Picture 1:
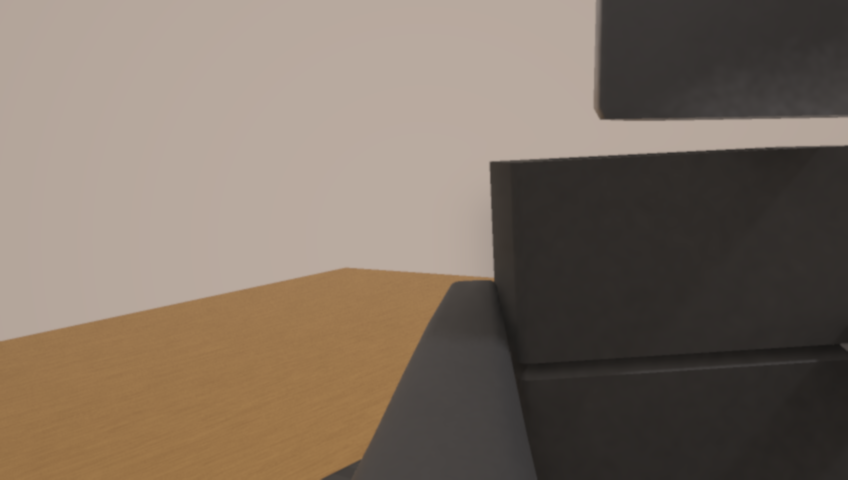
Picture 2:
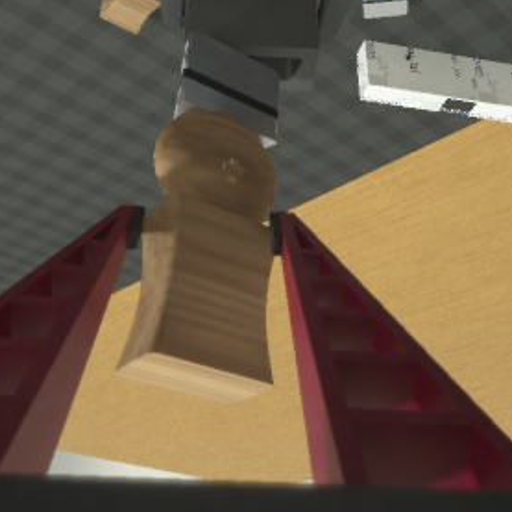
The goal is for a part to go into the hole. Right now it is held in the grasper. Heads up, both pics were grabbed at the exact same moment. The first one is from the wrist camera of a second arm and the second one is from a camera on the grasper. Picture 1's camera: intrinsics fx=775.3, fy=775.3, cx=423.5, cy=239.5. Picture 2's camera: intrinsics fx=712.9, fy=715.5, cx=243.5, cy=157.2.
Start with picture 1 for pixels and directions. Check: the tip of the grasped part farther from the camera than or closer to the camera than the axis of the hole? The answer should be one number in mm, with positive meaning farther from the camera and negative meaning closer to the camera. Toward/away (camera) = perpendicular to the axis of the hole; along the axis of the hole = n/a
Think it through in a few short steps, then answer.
Picture 1: tip at (732, 118), hole at (658, 153)
Picture 2: tip at (229, 59), hole at (249, 67)
Let g be the gap along the axis, d the offset away from picture 1's camera, and s the offset to the right in picture 1
s ≈ 7.5 mm
In picture 1 it looks 3.3 mm out along the axis: 1.0 g + 0.02 d = 3.3
In picture 2 it looks -1.9 mm out along the axis: 0.75 g + 0.6 d - 0.27 s = -1.9
Solving: g = 3.4 mm, d = -4.0 mm
Final answer: -4.0

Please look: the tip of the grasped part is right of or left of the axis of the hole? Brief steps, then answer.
Tip at (732, 118), hole at (658, 153)
Gap along the axis ≈ 3.4 mm
Pushed straight in, it lands at (732, 151)
Its miss has a component of 73.5 px right
Scale that way ≈ 9.79 px/mm
Offset = 73.5 / 9.79 = 7.5 mm
Final answer: right

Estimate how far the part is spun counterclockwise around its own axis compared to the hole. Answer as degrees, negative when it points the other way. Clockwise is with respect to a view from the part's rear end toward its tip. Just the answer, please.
-30

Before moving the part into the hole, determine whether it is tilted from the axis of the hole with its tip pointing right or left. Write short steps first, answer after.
Tip at (732, 118)
10 mm back along its center line: (736, 19)
If it were straight, that would be at (731, 19)
The difference has a component of 4.9 px right
At about 10.57 px/mm, that's 4.9 / 10.57 = 0.5 mm
Its rear end leans asin(0.5 / 10) = 3° that way, so its tip points left
Final answer: left
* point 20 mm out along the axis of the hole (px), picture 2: (247, 127)
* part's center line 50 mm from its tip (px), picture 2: (210, 228)
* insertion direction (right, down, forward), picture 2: [0.02, -0.83, 0.56]
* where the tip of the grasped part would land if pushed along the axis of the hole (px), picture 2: (229, 50)

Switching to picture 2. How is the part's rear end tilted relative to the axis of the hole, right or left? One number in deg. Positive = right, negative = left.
-3
